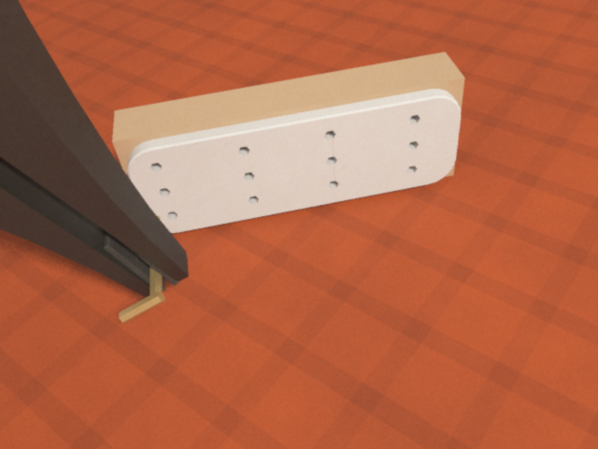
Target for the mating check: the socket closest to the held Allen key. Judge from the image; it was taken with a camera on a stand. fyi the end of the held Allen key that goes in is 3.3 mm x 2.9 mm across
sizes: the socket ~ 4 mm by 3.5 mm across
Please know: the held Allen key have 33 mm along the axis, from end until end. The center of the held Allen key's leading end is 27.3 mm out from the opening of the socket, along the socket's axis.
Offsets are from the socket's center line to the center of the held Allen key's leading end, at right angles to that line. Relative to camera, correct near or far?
Far

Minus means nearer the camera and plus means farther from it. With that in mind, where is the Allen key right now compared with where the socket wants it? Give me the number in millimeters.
-1.9 mm

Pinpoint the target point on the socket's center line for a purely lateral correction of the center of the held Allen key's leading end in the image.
(156, 223)

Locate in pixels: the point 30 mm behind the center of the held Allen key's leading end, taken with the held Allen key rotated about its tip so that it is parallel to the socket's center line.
(155, 296)

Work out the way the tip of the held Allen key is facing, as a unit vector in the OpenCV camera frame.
[-0.18, -0.67, 0.72]

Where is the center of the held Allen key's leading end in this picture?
(155, 218)

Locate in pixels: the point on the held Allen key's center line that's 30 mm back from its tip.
(156, 295)

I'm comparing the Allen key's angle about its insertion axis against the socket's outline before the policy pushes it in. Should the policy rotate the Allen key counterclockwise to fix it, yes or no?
No.

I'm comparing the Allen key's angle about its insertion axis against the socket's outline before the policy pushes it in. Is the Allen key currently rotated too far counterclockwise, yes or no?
Yes.

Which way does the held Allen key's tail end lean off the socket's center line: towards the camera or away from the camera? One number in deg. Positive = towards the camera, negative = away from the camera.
0

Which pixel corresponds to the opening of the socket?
(156, 167)

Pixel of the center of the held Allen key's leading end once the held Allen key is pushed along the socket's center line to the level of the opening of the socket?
(154, 162)
